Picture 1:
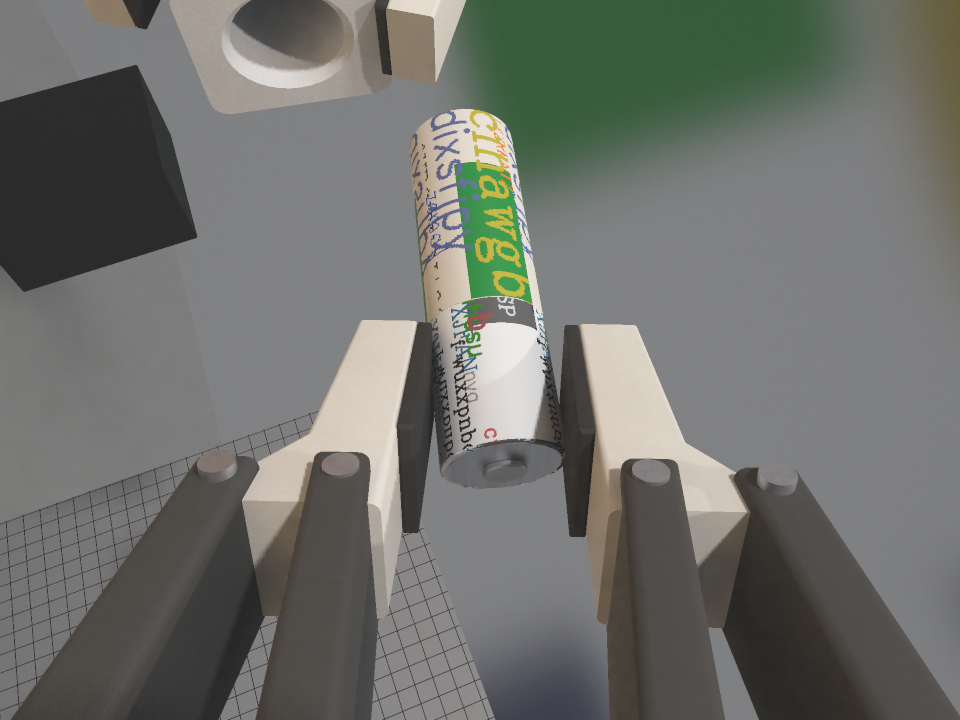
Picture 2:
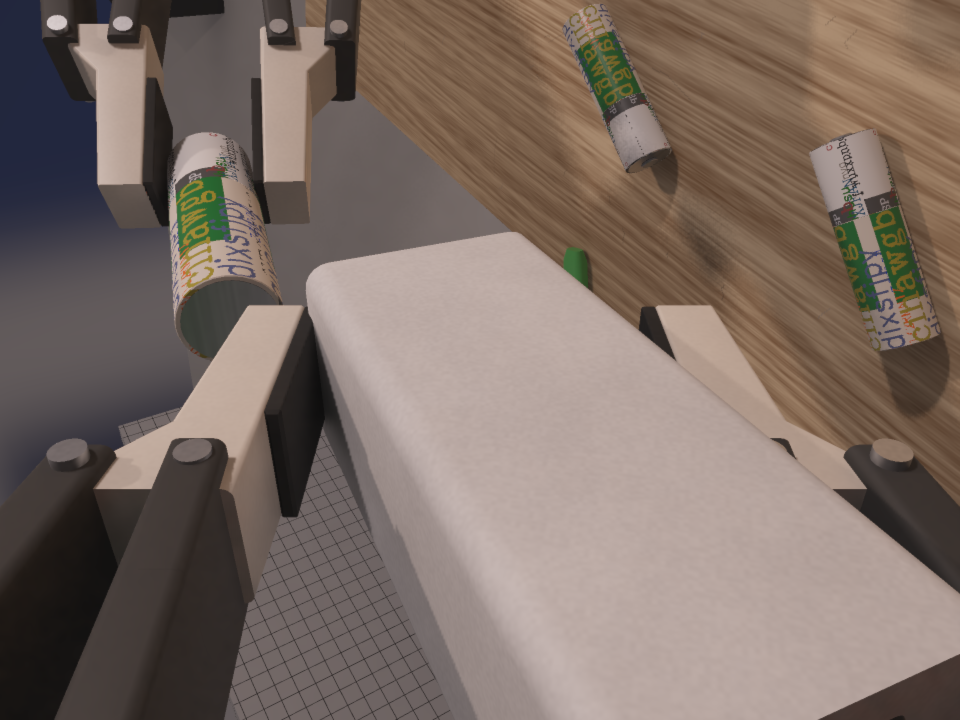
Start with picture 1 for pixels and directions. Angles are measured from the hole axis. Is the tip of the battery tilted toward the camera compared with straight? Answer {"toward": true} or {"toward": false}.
{"toward": false}
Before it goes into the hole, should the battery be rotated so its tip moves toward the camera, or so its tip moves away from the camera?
It should be rotated so its tip moves toward the camera.
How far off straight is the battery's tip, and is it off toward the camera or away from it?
7°, away from the camera
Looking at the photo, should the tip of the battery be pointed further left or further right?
It should be pointed further left.
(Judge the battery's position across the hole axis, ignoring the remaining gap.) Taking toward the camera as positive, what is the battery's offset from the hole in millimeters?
-6.3 mm
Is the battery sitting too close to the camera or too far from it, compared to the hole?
Too far
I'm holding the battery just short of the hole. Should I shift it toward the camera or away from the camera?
I should shift it toward the camera.
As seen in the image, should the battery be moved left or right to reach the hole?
Left
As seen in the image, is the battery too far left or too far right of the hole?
Too far right
